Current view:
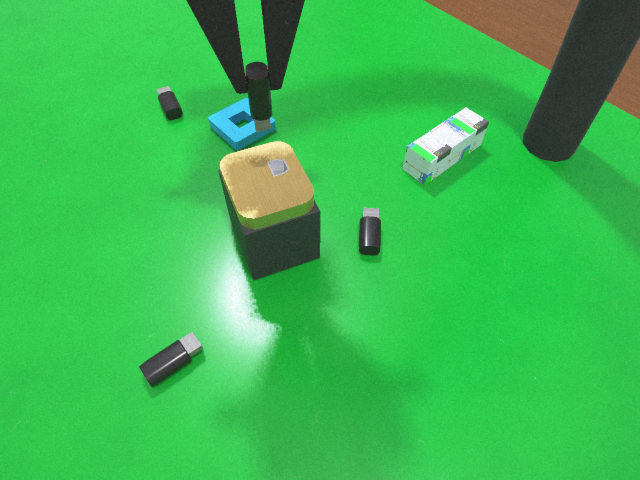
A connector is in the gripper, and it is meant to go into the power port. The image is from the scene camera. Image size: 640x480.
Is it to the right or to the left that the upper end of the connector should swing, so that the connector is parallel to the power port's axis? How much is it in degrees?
left, 1 degree
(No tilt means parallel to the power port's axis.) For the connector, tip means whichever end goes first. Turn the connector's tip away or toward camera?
toward
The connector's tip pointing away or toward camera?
away
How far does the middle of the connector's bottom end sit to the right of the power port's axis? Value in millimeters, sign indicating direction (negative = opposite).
-7
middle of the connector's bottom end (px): [262, 124]
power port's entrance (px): [278, 166]
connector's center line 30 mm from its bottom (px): [258, 82]
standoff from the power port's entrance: 37 mm
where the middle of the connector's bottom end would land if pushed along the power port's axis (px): [267, 168]
